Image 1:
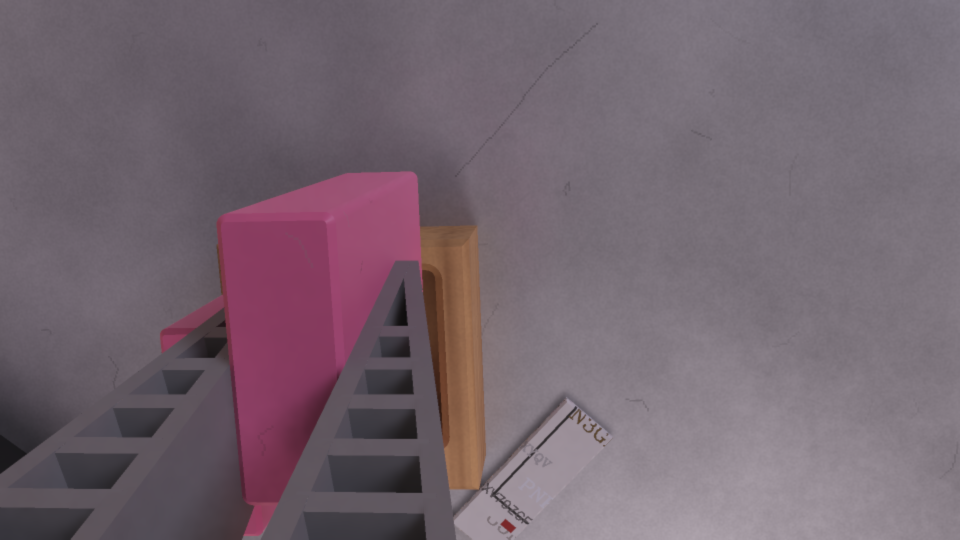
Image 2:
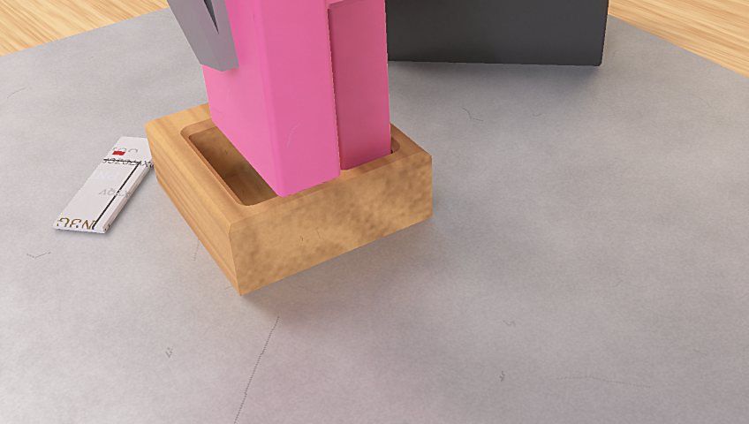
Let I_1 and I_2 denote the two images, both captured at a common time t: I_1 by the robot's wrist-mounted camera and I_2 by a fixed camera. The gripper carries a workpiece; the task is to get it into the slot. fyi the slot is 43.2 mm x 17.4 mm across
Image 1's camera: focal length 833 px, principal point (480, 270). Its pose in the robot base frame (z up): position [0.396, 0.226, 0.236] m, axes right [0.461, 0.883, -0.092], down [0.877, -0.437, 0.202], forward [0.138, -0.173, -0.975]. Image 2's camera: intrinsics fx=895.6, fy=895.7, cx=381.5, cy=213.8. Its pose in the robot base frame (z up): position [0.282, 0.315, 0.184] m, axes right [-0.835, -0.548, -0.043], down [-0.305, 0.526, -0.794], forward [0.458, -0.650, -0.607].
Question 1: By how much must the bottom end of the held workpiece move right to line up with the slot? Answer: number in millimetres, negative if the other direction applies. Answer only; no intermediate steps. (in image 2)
-8.2
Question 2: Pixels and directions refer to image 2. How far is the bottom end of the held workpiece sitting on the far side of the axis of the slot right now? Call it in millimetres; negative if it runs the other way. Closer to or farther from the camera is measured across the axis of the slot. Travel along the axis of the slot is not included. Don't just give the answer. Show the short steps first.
Image 2: leading end at (273, 148), slot at (242, 154)
Image 1: leading end at (385, 269), slot at (402, 360)
Let g be the gap along the axis, d the offset away from image 2's camera, and s the offset to the right in image 2
s ≈ 8.2 mm
In image 2 it looks 0.3 mm out along the axis: 0.84 g + 0.54 d - 0.01 s = 0.3
In image 1 it looks -14.8 mm out along the axis: 0.35 g + 0.91 d + 0.2 s = -14.8
Solving: g = 16.0 mm, d = -24.2 mm
=> -24.2
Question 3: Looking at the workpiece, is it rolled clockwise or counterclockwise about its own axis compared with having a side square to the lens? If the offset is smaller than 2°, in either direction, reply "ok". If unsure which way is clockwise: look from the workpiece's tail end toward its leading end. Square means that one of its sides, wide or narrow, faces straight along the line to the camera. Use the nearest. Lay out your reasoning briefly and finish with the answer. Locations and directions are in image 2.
Across its leading end, its midline runs from (247, 157) to (299, 139)
Square to the camera, that would run from (244, 151) to (302, 144)
So it's rolled about 21° counterclockwise
=> Counterclockwise
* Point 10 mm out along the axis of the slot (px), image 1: (394, 373)
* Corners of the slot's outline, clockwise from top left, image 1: (360, 273), (433, 271), (442, 444), (372, 444)
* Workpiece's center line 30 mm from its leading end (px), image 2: (258, 38)
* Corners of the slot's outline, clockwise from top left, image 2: (185, 130), (239, 112), (305, 180), (246, 203)
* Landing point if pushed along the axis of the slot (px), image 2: (280, 199)
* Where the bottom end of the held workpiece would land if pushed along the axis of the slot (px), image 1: (398, 256)
